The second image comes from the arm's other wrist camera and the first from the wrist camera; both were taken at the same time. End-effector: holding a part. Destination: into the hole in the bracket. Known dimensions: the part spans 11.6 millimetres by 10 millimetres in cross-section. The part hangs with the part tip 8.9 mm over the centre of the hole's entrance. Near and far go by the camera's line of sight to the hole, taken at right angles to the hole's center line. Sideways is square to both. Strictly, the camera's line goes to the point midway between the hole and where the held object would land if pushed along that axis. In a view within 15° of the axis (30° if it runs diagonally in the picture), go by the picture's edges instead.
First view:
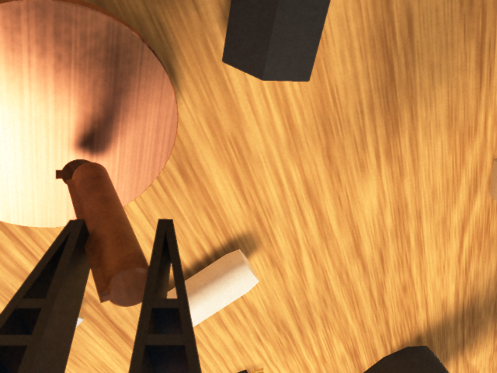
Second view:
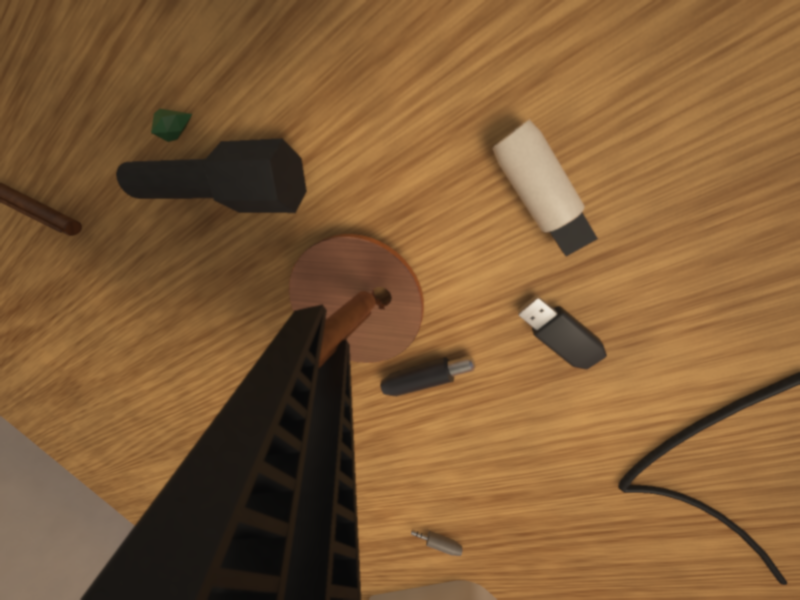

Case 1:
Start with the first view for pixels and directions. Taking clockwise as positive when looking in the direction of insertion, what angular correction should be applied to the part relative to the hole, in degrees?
15°

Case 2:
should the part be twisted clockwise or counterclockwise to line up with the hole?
clockwise

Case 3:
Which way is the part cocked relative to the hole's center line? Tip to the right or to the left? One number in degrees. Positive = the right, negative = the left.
-4

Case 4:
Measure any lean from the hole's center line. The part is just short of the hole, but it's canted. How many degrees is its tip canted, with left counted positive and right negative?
+4°

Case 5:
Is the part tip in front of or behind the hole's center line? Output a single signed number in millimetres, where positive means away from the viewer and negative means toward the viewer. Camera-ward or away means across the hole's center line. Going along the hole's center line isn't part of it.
-4.3

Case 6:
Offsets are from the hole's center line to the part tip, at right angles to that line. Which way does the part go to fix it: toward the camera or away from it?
Away from the camera, 4.3 mm.

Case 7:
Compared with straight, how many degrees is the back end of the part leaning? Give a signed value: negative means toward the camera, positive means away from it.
-7°

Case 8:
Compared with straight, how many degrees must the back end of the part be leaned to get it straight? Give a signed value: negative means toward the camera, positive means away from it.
+7°

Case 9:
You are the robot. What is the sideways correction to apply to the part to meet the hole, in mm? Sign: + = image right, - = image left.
-2.7 mm

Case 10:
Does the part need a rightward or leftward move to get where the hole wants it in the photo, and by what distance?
Leftward, 2.7 mm

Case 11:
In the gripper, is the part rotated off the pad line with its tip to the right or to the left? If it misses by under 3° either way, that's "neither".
Left
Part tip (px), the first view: [90, 177]
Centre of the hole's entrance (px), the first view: [79, 174]
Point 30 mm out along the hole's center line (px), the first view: [91, 237]
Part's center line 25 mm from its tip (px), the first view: [106, 221]
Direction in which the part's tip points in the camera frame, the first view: [-0.41, -0.46, 0.78]
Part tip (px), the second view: [366, 300]
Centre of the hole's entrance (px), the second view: [381, 296]
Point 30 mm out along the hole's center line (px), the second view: [361, 328]
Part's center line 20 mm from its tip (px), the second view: [345, 319]
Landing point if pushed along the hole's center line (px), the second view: [371, 292]
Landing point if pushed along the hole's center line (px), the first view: [86, 160]
